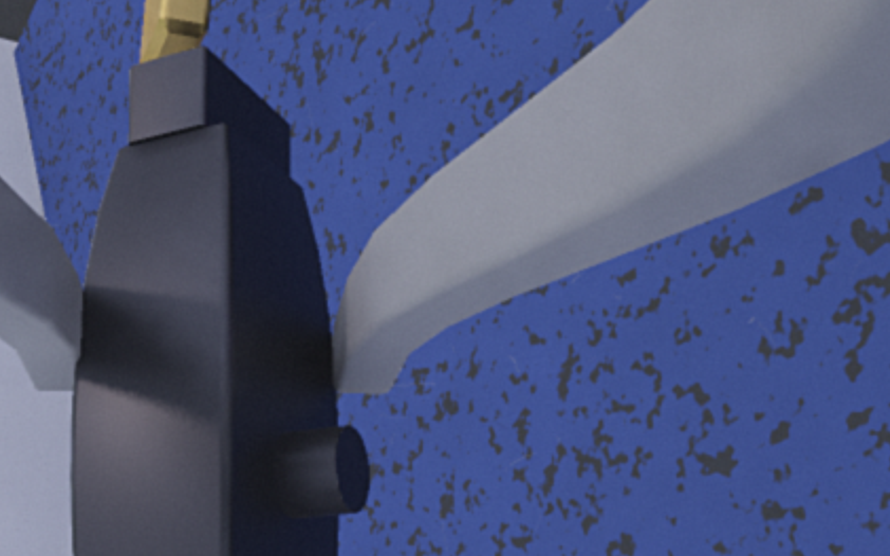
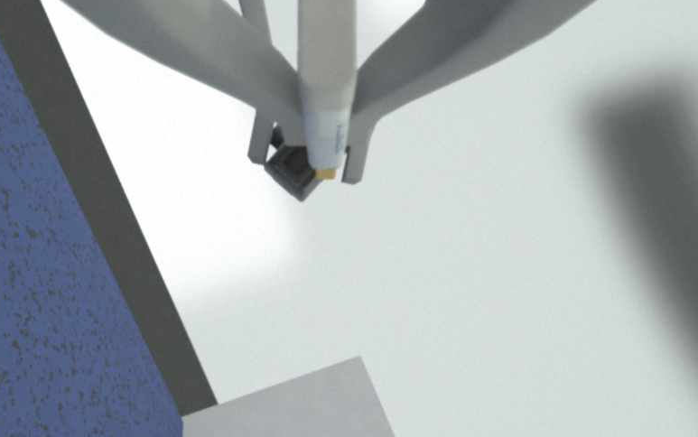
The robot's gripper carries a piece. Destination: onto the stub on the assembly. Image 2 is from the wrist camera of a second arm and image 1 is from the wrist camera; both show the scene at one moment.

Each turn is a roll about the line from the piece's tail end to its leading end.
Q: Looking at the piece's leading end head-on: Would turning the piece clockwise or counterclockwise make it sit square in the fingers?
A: Counterclockwise

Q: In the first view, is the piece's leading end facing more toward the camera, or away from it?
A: Away

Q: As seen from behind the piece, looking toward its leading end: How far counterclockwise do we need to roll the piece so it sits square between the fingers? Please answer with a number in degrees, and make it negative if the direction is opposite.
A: -29

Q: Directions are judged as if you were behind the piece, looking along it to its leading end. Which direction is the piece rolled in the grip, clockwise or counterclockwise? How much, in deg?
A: Counterclockwise, 29°
